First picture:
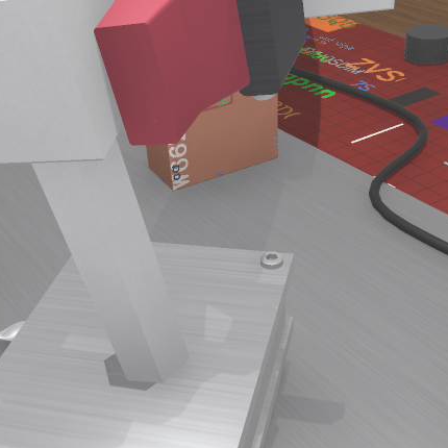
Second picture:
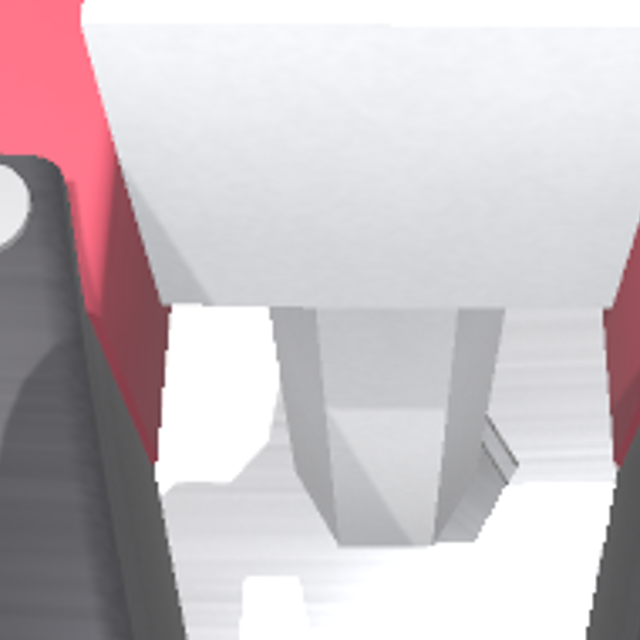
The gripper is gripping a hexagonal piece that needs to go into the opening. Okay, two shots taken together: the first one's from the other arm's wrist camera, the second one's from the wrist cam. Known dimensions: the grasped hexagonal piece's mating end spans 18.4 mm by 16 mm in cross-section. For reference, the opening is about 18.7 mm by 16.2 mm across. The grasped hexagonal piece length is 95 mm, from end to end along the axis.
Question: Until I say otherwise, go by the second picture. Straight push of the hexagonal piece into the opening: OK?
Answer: Not yet. Tilt the hexagonal piece's top 6 degrees left and 8 degrees toward the bottom of the picture, pivoting on its lower end. Move the hexagonal piece 4.2 mm right and 1.1 mm toward the top of the picture. Then guide it straight in.
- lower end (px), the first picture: (154, 356)
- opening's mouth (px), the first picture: (138, 365)
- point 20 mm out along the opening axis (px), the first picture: (127, 302)
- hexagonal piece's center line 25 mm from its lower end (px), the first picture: (126, 283)
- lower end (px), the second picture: (386, 472)
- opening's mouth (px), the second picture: (428, 466)
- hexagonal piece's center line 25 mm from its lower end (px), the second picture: (386, 379)
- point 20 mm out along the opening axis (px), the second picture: (413, 424)
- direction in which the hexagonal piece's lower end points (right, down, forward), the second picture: [-0.03, 0.55, 0.83]
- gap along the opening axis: 2.8 mm
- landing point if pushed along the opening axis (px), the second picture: (388, 477)
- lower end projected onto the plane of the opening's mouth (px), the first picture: (155, 364)
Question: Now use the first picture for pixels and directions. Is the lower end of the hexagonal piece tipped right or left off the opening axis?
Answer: right
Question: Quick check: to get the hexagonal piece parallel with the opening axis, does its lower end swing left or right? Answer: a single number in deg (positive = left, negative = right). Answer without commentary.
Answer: 8
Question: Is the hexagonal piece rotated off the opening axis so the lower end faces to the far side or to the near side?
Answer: far side
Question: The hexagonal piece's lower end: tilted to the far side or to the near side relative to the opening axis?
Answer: far side
